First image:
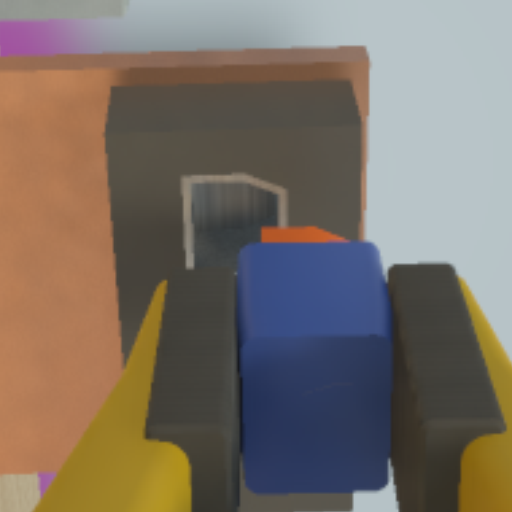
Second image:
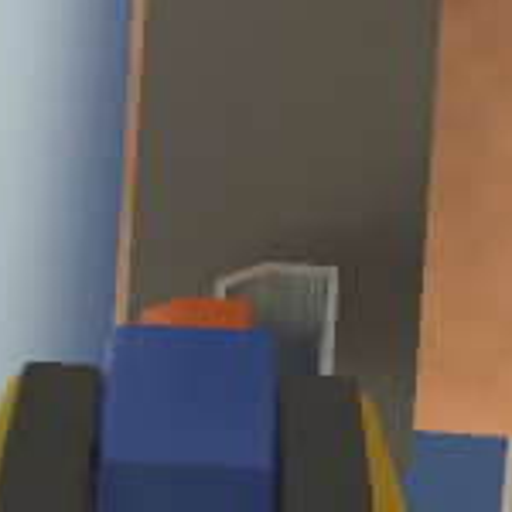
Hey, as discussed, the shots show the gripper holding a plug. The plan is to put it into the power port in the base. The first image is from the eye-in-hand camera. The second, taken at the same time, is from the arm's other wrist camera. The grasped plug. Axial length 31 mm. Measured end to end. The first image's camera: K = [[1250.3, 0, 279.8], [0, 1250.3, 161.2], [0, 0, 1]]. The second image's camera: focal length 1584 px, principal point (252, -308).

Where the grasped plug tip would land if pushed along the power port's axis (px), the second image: (197, 315)
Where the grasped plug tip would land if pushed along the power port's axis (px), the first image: (300, 234)
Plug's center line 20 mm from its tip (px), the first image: (312, 360)

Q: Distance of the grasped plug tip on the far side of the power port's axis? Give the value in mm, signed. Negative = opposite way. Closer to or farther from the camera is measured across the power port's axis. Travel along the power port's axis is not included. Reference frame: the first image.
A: +2.0

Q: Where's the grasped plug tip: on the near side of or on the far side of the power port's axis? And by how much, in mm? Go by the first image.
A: Far side, 2.0 mm

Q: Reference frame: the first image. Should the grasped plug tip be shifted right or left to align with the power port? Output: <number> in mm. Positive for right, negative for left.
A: -8.1

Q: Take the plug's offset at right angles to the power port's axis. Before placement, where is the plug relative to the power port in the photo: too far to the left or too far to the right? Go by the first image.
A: It's too far to the right.
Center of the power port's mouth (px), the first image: (235, 227)
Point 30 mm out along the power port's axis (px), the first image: (243, 374)
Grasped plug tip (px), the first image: (306, 274)
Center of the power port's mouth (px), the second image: (273, 333)

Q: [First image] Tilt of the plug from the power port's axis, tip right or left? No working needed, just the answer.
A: Right

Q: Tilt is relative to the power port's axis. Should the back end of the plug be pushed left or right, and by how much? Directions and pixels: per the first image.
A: Right, 2°

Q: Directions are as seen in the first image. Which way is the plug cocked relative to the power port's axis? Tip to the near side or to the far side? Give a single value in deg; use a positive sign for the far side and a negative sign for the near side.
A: +6

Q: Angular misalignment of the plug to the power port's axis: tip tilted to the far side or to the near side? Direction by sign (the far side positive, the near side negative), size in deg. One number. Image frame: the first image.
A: +6
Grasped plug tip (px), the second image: (191, 354)
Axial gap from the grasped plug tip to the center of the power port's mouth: 9.3 mm
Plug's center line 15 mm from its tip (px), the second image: (186, 446)
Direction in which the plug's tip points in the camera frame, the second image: [-0.01, -0.15, 0.99]
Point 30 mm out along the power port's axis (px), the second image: (268, 484)

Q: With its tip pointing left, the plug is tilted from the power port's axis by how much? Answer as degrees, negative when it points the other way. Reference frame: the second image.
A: +3

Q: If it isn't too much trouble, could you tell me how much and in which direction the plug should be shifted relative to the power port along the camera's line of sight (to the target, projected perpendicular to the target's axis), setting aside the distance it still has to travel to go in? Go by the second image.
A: 1.2 mm away from the camera

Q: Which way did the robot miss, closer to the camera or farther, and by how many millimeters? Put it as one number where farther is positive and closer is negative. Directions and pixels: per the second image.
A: -1.2 mm

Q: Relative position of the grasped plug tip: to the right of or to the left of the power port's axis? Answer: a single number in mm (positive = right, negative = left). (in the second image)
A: -8.2
